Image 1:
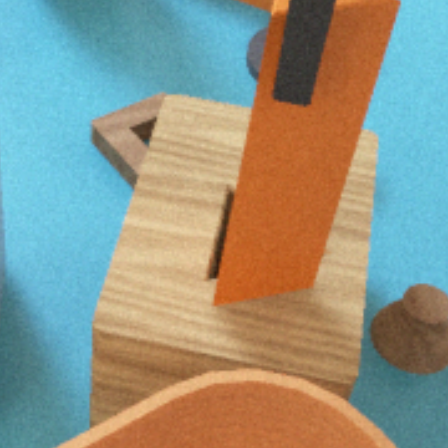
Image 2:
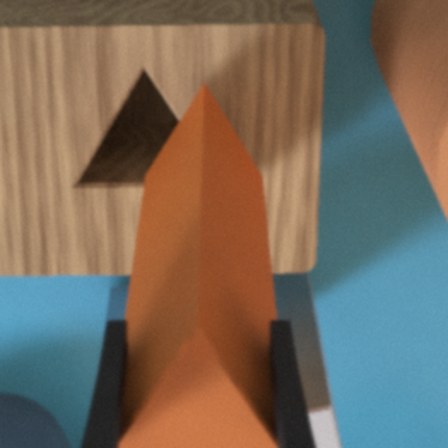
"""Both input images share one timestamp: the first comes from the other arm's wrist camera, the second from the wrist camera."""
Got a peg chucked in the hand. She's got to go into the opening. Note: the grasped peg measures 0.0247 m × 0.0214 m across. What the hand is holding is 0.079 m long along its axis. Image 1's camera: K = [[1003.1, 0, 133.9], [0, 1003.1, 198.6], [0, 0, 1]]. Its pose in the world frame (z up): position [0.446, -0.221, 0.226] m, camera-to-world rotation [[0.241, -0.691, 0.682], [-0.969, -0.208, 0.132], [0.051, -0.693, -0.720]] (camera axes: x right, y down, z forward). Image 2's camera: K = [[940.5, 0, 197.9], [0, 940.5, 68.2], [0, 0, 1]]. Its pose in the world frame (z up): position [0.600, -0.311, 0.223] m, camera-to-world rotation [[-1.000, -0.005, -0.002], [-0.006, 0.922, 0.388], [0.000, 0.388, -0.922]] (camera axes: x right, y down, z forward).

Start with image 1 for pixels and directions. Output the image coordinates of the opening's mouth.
[255, 238]
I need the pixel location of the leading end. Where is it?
[251, 274]
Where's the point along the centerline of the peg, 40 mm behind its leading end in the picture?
[281, 147]
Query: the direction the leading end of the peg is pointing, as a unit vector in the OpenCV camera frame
[-0.07, 0.70, 0.71]
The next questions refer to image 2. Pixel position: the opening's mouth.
[147, 147]
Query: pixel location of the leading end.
[204, 144]
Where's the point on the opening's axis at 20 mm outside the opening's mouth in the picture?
[141, 196]
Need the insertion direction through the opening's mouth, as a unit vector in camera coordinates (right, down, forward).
[0.00, -0.39, 0.92]
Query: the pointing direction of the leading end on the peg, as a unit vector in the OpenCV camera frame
[0.02, -0.37, 0.93]
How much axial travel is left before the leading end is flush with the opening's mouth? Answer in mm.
0.4 mm
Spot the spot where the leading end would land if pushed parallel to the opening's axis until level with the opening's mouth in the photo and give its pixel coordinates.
[204, 143]
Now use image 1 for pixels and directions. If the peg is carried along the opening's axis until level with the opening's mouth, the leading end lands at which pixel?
[251, 275]
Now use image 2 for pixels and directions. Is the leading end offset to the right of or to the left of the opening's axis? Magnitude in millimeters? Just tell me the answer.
right, 11.8 mm
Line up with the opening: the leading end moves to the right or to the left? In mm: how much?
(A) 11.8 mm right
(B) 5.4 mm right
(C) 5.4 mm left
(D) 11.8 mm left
D
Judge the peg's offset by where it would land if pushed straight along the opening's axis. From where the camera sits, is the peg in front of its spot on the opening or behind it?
in front
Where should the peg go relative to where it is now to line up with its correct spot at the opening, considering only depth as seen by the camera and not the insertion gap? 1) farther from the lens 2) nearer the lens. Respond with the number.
1
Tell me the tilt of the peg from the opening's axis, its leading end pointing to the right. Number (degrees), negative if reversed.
1
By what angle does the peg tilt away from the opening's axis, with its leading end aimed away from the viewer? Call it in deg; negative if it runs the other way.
1
